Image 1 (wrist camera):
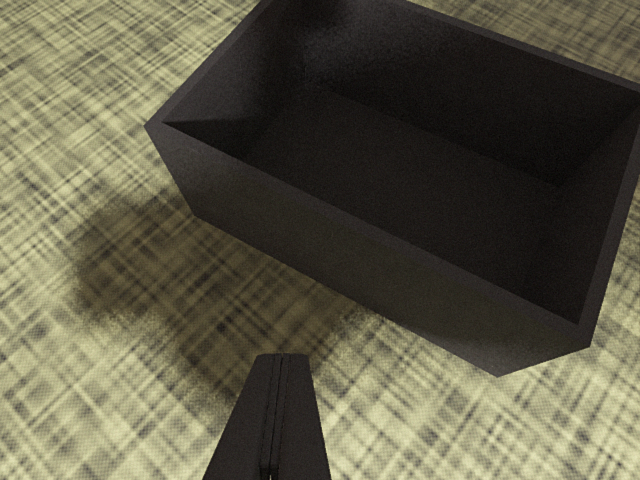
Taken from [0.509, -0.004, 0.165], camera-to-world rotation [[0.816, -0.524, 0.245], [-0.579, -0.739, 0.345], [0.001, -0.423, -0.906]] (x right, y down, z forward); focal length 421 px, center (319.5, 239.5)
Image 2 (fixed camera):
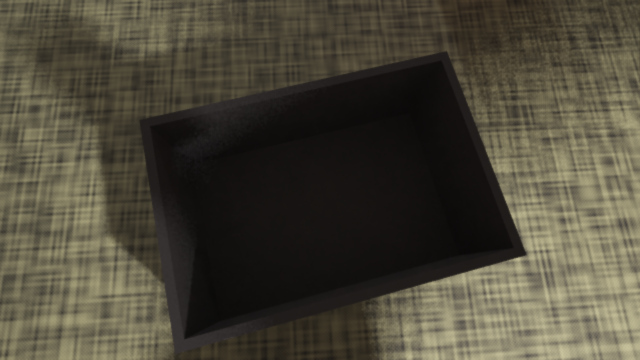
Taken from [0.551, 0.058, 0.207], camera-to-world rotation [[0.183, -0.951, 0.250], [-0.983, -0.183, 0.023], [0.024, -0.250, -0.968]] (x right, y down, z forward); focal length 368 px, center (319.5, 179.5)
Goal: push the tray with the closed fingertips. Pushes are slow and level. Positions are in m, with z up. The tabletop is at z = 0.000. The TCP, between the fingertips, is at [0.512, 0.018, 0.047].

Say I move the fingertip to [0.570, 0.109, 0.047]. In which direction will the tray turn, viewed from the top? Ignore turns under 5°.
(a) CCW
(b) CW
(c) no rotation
b

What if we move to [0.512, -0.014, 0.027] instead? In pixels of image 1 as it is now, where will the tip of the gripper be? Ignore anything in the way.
[348, 462]

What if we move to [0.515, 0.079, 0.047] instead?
[188, 196]

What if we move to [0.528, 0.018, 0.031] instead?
[328, 337]

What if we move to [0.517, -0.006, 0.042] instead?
[347, 424]
